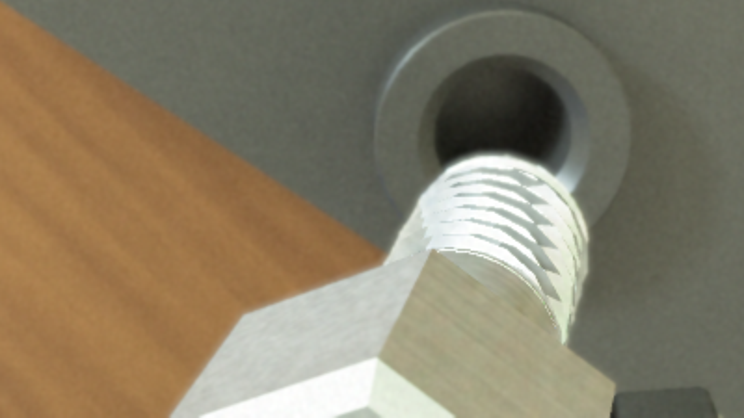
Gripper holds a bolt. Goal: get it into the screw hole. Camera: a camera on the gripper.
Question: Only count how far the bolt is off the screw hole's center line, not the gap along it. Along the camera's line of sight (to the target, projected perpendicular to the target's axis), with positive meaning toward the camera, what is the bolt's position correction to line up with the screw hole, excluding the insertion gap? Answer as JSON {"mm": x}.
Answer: {"mm": -3}
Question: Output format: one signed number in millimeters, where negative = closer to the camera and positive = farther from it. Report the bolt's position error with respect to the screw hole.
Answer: -3
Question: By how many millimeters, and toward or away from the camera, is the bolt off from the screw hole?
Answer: 3 mm toward the camera.
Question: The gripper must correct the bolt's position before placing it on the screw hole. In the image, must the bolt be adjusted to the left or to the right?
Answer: To the right
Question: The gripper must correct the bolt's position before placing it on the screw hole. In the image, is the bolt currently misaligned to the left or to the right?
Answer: To the left
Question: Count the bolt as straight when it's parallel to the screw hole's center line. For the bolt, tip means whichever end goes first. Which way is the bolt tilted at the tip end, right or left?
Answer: Right
